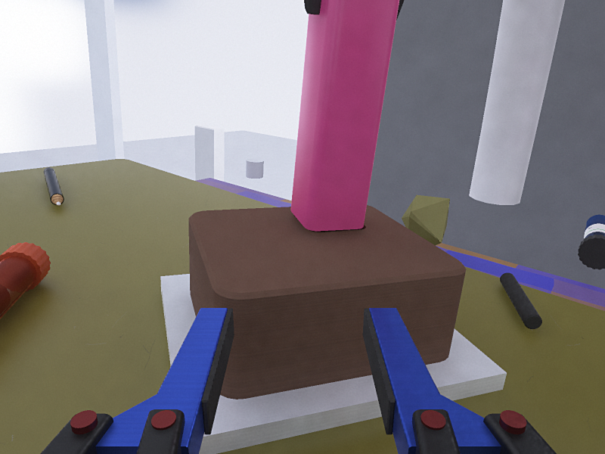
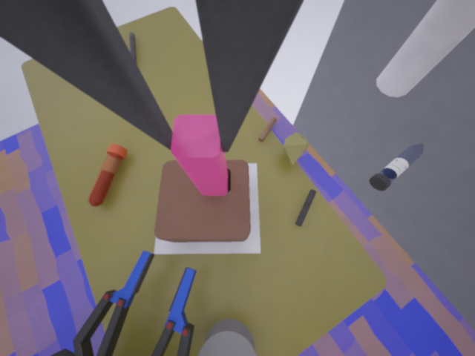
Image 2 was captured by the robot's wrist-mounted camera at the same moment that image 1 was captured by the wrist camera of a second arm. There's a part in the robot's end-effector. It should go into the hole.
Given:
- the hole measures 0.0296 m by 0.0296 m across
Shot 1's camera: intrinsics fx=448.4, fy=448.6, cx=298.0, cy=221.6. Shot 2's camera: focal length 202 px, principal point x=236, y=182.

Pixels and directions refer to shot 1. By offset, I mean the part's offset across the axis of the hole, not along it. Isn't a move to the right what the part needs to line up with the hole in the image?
Yes
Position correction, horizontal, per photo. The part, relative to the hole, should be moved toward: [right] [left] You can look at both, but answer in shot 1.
Right
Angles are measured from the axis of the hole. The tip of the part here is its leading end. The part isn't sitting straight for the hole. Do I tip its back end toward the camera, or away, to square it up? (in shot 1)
Away
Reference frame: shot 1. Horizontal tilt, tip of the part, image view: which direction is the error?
Left
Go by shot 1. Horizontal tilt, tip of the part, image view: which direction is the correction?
Right
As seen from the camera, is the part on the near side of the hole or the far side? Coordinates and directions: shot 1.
near
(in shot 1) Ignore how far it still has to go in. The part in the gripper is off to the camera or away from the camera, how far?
To the camera, 5.1 mm.
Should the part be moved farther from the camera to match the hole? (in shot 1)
Yes
